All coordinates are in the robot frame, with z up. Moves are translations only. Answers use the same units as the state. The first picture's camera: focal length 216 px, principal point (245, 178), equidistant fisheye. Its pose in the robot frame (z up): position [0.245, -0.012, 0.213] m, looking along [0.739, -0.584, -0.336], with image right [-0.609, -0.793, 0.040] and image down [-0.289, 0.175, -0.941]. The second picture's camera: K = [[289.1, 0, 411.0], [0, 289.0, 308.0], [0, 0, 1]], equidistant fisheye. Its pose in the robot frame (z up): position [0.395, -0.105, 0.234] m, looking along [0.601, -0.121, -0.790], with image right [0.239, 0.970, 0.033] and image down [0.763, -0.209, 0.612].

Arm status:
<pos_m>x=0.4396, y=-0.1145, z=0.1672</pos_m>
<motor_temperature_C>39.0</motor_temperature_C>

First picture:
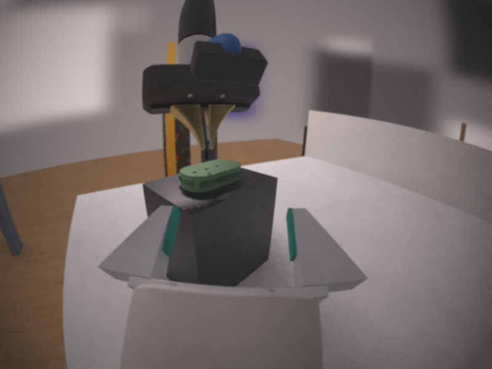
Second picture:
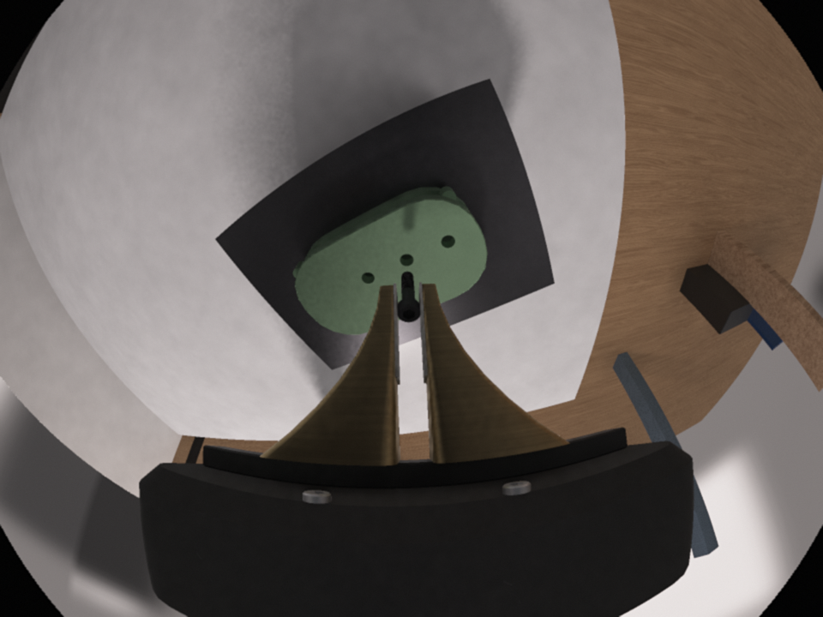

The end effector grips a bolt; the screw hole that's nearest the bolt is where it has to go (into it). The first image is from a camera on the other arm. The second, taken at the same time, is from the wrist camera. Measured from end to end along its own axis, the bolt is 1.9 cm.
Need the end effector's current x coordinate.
0.4396 m

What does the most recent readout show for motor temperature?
39.0 C

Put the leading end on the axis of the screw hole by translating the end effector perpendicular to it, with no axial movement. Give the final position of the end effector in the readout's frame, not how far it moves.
x=0.4396, y=-0.1145, z=0.1672
